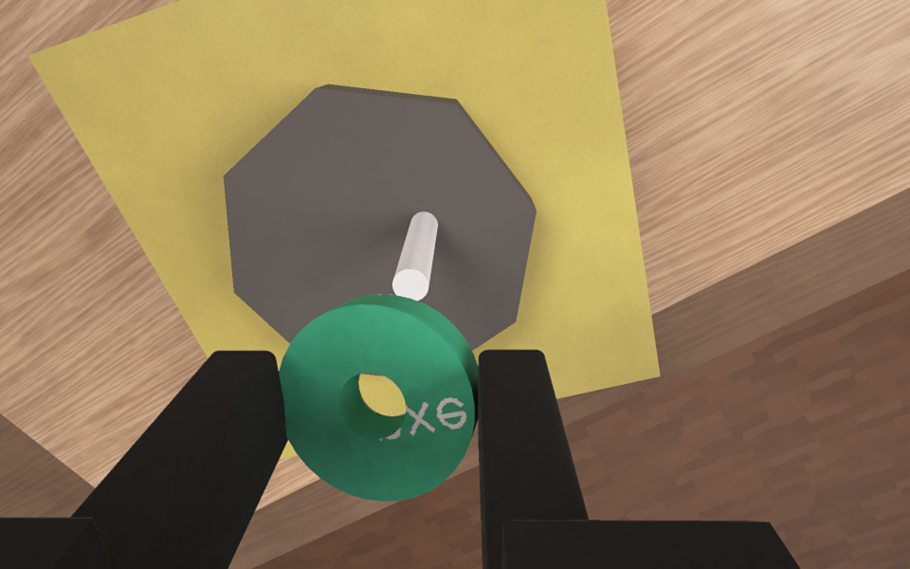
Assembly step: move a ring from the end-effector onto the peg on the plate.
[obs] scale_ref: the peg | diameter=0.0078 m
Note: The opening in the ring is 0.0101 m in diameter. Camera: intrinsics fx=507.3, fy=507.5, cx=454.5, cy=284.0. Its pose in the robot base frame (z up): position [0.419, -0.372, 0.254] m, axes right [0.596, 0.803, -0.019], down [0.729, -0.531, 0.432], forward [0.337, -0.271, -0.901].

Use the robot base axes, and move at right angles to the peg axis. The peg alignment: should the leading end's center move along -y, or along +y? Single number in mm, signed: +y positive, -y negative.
1.2
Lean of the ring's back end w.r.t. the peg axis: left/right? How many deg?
13.0 degrees left
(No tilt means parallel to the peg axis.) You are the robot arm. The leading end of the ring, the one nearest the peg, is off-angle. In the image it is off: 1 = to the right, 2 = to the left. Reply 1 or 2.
1
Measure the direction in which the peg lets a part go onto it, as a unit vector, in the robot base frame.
[0.00, 0.00, -1.00]
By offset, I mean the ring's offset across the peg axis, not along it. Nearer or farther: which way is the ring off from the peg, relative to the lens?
Farther
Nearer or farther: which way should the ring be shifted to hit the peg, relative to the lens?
Nearer
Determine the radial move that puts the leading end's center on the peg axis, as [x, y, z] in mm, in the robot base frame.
[-1.2, 1.2, 0.0]
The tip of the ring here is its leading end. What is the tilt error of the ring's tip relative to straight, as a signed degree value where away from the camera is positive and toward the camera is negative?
+12.9°
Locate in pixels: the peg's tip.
[410, 285]
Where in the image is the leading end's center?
[389, 386]
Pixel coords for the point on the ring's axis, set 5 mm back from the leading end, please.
[378, 398]
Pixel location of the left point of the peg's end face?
[392, 281]
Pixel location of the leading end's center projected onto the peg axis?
[390, 377]
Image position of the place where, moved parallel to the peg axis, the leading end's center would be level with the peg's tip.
[409, 292]
